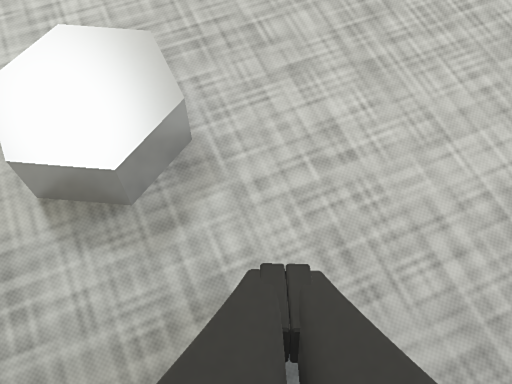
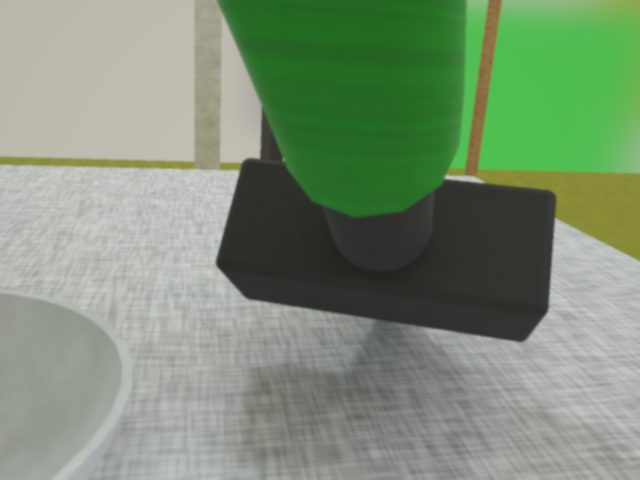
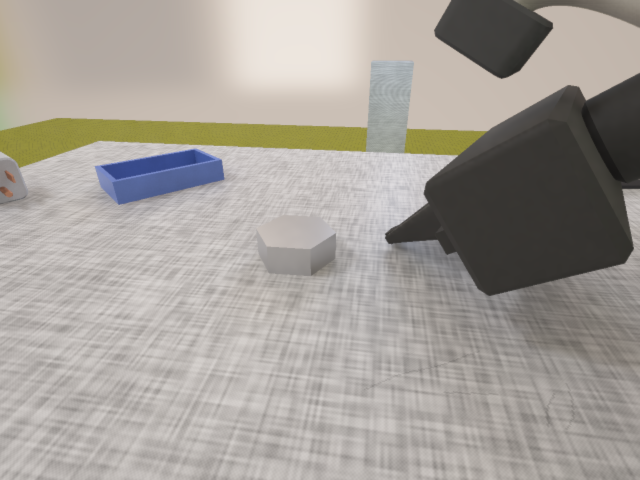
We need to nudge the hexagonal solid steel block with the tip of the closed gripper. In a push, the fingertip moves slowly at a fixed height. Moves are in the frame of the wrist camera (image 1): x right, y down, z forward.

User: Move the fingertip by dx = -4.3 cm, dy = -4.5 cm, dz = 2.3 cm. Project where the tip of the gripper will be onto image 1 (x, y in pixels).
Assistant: (123, 99)

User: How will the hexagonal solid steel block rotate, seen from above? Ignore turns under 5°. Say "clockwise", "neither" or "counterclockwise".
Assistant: counterclockwise

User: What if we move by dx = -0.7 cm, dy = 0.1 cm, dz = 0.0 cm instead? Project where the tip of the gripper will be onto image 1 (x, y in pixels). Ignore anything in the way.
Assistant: (254, 282)
